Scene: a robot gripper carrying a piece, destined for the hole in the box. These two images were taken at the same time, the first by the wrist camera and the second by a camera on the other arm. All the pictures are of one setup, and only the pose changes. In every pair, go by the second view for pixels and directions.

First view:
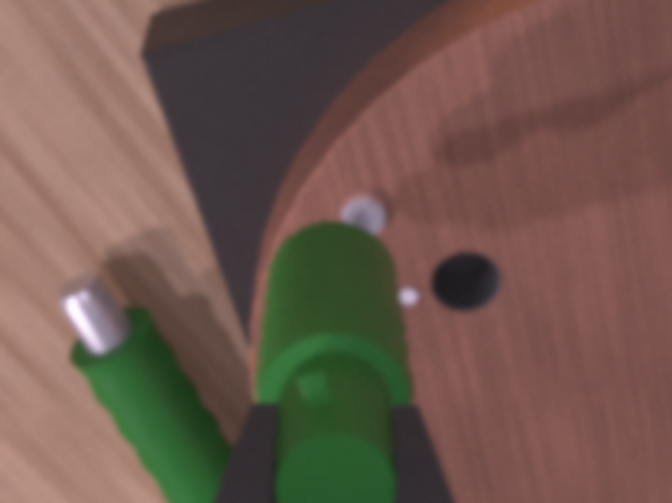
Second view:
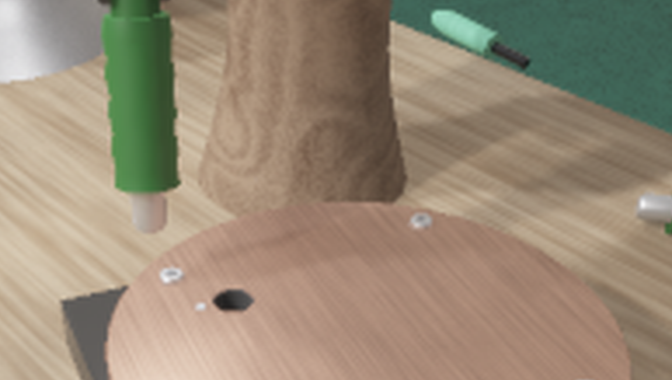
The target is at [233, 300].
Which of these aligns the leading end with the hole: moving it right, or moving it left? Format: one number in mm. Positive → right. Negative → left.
16.6
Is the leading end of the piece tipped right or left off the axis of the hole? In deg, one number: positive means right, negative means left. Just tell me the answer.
0
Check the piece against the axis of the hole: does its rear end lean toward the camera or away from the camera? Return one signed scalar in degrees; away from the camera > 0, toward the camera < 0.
13
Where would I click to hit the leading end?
[150, 228]
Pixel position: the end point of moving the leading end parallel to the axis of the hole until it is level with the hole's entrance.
[154, 277]

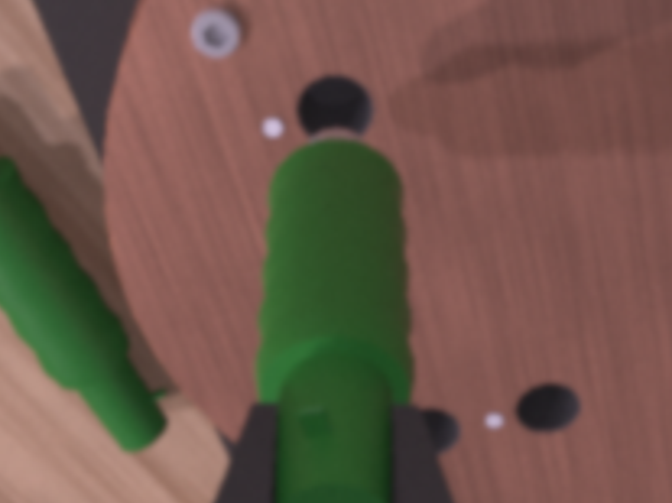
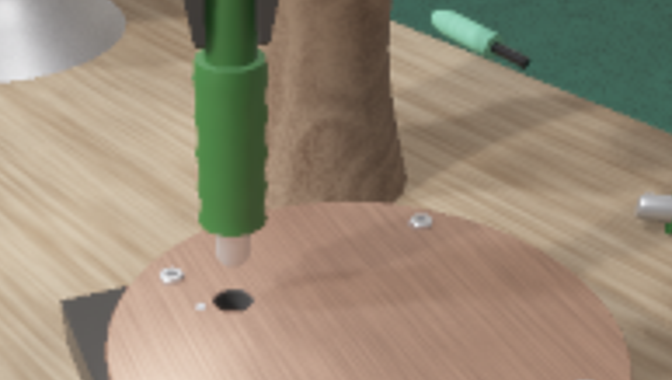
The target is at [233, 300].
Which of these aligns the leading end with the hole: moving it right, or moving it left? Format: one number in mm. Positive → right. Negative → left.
-0.2
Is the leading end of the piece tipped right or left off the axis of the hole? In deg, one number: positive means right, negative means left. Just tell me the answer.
0
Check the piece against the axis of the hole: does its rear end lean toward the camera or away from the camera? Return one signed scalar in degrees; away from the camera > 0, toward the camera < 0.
0
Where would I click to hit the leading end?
[233, 259]
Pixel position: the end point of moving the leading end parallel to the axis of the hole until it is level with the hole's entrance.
[233, 299]

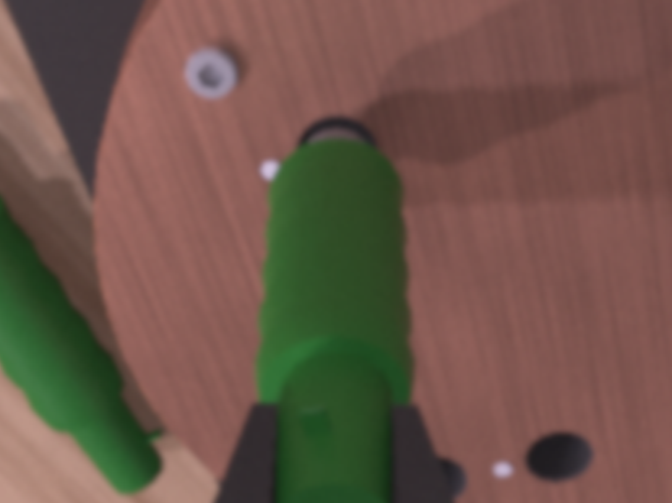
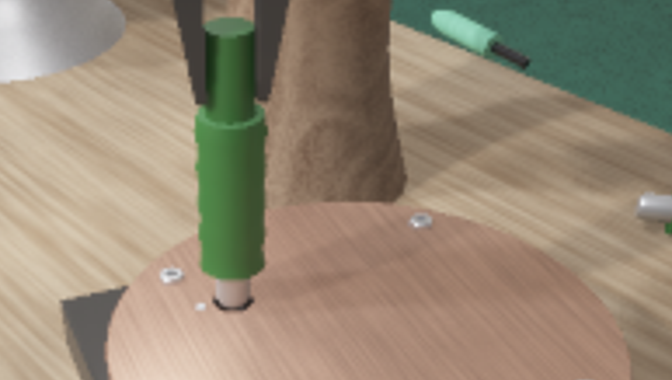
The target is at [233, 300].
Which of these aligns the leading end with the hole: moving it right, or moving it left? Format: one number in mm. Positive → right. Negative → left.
0.0
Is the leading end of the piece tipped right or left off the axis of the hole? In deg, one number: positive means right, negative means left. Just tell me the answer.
0
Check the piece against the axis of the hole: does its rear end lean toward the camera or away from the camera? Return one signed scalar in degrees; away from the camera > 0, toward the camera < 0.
0
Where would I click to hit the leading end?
[233, 300]
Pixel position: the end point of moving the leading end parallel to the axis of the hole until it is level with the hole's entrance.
[233, 300]
